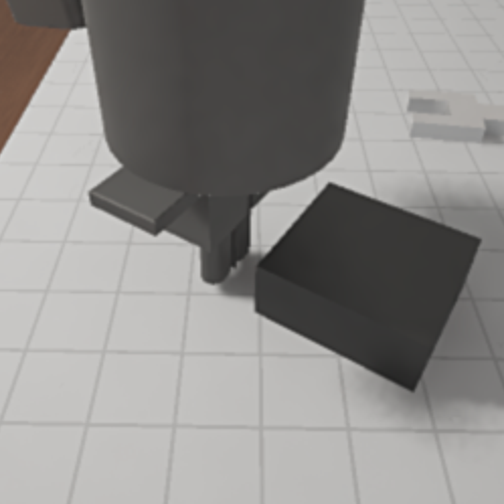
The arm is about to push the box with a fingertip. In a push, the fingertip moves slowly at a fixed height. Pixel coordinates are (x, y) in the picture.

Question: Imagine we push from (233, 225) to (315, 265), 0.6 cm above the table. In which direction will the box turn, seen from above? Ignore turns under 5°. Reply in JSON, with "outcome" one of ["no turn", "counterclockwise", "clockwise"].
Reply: {"outcome": "no turn"}
